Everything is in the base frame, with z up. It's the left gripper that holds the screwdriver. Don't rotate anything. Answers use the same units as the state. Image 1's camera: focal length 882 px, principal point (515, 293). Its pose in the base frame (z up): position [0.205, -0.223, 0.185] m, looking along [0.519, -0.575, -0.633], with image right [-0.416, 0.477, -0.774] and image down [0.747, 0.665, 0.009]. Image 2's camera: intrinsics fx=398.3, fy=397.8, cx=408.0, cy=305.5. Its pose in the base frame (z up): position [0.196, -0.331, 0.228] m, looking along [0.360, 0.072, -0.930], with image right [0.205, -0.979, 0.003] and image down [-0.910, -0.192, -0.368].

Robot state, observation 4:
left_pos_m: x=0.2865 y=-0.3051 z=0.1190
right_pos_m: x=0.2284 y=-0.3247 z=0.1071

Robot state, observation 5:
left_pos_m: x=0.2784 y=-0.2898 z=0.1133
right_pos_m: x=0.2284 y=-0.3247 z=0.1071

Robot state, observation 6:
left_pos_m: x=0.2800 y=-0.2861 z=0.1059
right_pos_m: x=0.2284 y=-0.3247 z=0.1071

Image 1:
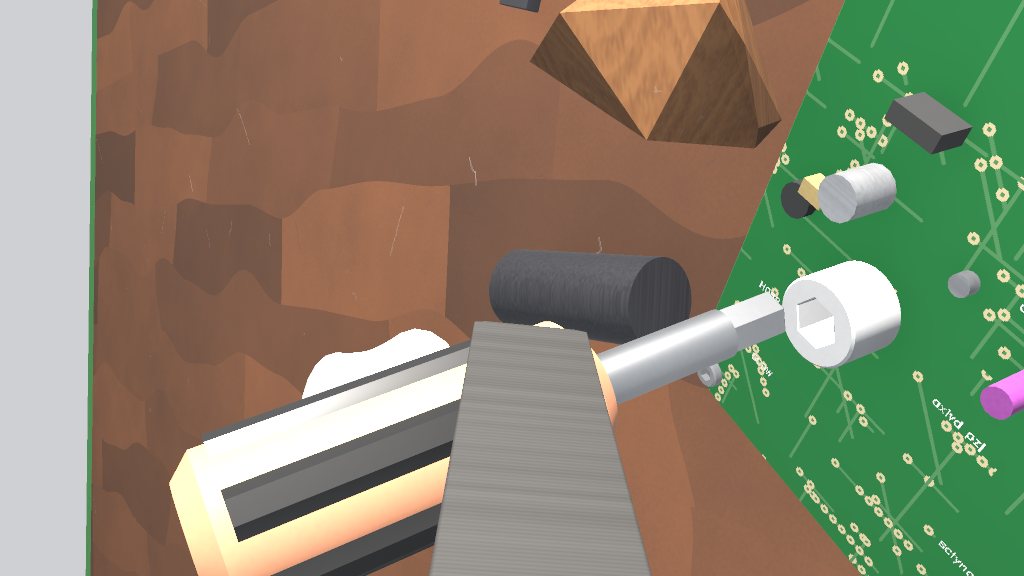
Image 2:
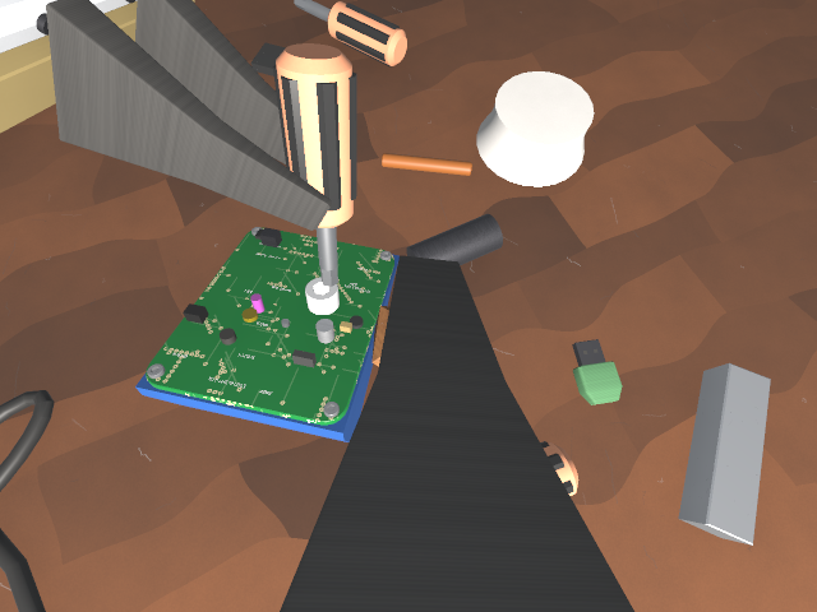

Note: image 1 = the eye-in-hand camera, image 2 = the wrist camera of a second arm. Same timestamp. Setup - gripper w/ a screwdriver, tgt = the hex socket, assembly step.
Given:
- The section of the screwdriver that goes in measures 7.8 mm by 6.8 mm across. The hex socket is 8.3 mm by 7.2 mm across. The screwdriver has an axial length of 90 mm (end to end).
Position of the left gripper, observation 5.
x=0.2784 y=-0.2898 z=0.1133
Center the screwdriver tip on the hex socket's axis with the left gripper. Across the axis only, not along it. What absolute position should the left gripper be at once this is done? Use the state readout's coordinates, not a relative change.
x=0.2801 y=-0.2817 z=0.1059
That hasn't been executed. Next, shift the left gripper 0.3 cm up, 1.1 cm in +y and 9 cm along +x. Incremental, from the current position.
x=0.0900 y=0.0110 z=0.0030
